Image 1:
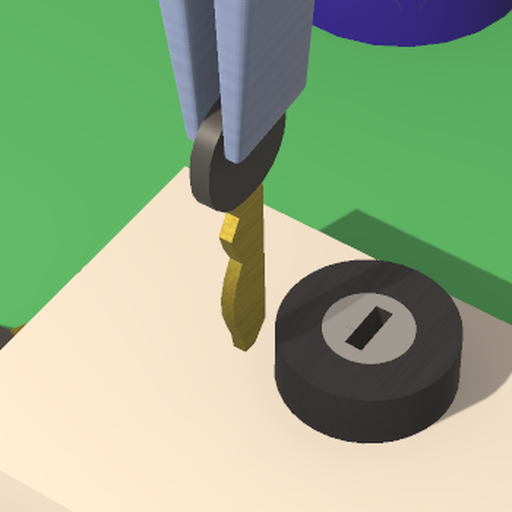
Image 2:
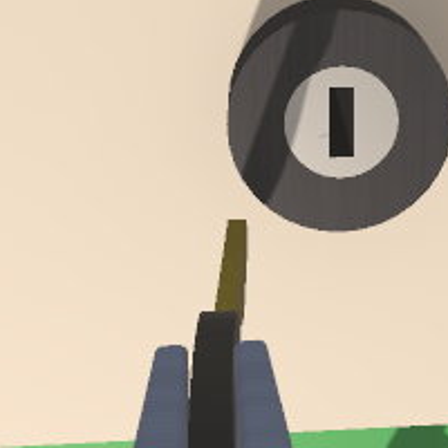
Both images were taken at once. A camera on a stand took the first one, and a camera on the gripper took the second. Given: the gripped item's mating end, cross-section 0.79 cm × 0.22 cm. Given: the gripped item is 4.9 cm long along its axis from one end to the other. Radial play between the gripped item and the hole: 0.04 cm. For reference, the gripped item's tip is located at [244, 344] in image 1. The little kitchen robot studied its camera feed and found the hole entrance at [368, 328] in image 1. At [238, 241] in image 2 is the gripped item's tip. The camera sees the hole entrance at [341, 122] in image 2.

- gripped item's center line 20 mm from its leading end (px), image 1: [241, 246]
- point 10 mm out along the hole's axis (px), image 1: [371, 282]
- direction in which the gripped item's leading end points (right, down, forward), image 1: [0.02, 0.75, 0.67]
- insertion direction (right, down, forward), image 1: [0.00, 0.73, 0.69]
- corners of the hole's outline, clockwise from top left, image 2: [329, 87], [353, 87], [353, 156], [329, 157]
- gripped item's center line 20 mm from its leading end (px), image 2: [229, 319]
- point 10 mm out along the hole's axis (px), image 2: [348, 149]
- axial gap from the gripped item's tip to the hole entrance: 1.5 mm
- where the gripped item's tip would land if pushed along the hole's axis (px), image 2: [238, 236]
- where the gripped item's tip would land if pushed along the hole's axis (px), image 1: [244, 351]
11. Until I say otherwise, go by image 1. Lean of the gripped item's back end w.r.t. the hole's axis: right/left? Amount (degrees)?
1 degree left
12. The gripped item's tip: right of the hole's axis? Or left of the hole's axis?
left
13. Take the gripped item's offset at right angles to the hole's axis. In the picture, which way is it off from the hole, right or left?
left
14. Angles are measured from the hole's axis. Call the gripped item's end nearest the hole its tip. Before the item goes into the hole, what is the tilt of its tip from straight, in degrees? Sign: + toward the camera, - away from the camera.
+2°
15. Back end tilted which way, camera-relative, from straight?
Away from the camera.
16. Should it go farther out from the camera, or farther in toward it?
Farther out from the camera, 5.1 mm.
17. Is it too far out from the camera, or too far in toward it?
Too far in toward the camera, 5.1 mm.
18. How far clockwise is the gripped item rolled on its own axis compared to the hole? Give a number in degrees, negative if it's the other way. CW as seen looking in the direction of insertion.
0
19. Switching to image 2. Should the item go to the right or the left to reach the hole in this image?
The right
